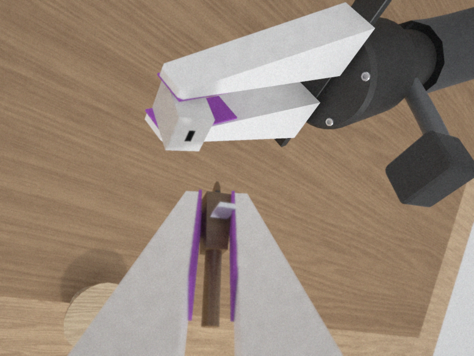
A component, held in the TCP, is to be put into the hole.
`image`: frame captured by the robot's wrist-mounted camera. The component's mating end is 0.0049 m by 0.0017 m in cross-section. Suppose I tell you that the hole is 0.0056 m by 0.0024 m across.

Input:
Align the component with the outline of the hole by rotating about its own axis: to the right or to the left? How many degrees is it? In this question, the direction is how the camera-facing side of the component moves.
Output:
Can't tell exactly from this view: somewhere between 0° and 28° right. A closer look or another angle would help.
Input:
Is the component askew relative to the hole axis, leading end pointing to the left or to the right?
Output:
Right
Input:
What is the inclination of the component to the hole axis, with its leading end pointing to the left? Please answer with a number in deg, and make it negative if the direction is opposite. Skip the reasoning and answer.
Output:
-21
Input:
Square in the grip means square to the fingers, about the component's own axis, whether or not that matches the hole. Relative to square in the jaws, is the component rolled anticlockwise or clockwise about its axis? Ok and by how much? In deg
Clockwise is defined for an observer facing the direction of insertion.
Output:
Unclear from this view: probably between 25° clockwise and 3° anticlockwise. A closer look or another angle would help.
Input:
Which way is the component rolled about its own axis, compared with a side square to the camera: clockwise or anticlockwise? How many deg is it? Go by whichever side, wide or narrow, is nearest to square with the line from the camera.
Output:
Unclear from this view: probably between 27° clockwise and 1° anticlockwise. I'd look again from closer, or from another side.
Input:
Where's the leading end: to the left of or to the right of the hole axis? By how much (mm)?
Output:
3.3 mm right
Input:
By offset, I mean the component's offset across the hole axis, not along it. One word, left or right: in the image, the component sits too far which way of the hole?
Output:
right
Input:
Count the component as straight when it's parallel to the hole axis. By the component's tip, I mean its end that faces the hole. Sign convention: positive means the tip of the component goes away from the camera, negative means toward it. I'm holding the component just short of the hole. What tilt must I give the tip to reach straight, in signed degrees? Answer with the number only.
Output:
6
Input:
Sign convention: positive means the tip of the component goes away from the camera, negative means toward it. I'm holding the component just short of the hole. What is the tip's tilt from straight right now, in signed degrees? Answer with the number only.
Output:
-6
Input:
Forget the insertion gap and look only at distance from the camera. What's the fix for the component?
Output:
Move it toward the camera.
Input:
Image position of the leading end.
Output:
(216, 182)
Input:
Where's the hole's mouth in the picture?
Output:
(189, 136)
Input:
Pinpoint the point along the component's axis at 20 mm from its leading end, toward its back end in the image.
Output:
(214, 238)
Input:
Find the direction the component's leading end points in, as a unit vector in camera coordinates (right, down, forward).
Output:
[0.02, -0.91, 0.42]
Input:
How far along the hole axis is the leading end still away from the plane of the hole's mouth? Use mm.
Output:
22.0 mm
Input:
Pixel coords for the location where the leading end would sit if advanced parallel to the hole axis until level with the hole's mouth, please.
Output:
(199, 136)
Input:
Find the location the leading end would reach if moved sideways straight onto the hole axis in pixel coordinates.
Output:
(206, 182)
